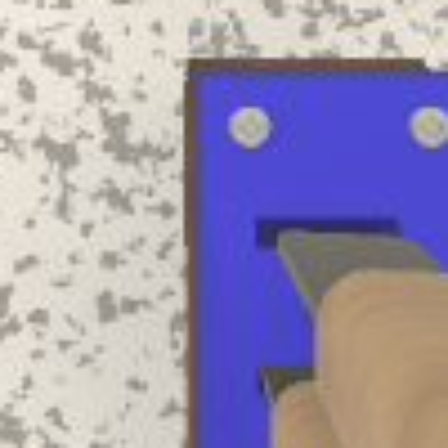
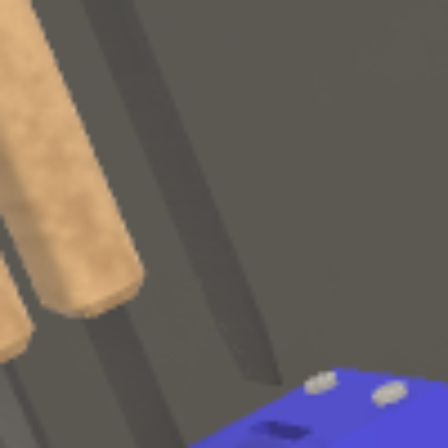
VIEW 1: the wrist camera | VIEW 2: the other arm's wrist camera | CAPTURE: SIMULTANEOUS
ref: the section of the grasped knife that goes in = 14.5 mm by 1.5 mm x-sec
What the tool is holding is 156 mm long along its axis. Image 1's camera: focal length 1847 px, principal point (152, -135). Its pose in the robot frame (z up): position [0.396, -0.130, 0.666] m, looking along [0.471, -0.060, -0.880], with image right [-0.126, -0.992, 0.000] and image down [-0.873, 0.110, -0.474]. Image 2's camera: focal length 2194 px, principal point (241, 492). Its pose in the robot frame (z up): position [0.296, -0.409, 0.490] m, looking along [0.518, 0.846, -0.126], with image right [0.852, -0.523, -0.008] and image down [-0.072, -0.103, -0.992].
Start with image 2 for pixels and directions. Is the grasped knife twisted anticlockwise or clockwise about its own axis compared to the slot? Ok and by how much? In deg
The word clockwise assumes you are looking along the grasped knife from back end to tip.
Clockwise, 3°
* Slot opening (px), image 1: (328, 232)
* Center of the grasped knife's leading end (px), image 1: (337, 236)
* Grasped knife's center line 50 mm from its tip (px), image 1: (398, 309)
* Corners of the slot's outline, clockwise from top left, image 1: (256, 217), (399, 217), (400, 247), (256, 247)
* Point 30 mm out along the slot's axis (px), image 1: (357, 269)
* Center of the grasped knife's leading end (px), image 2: (263, 381)
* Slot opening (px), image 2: (279, 430)
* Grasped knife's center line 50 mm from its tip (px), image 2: (119, 33)
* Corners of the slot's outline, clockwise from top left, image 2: (244, 430), (264, 419), (316, 429), (295, 441)
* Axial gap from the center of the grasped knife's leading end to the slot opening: 7.2 mm
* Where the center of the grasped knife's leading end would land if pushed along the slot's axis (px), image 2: (283, 429)
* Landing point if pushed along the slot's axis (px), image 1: (331, 229)
